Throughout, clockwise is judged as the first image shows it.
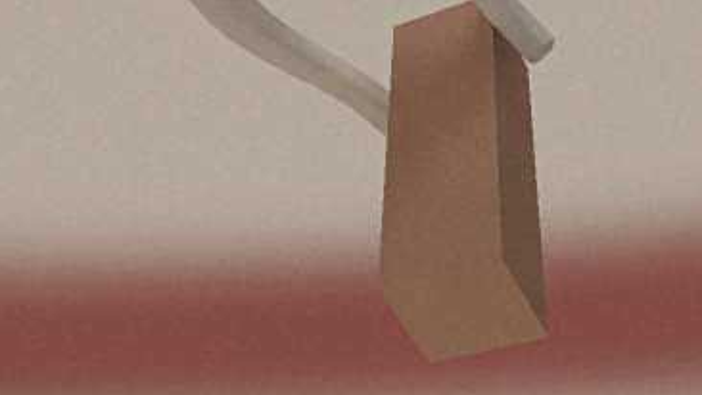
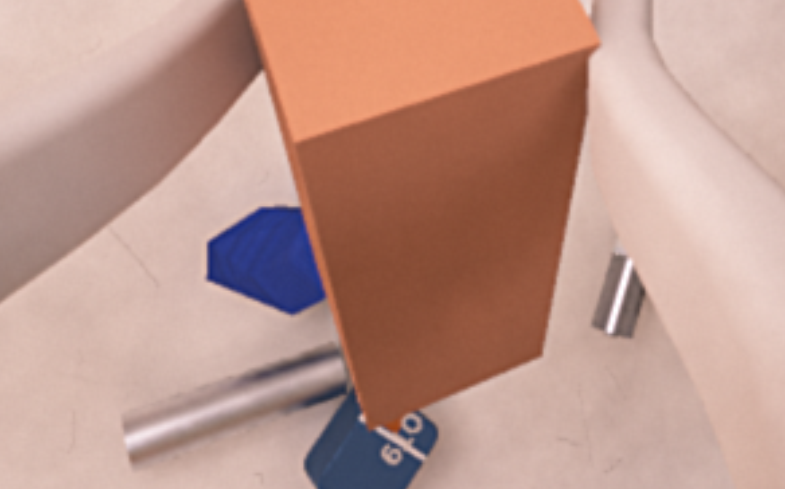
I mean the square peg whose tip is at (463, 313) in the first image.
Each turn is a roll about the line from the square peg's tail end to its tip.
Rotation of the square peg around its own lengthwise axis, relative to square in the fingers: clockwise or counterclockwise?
clockwise

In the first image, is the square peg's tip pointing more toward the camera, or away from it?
toward

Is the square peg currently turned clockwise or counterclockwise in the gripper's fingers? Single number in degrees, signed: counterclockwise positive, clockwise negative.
-26

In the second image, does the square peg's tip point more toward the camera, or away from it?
away
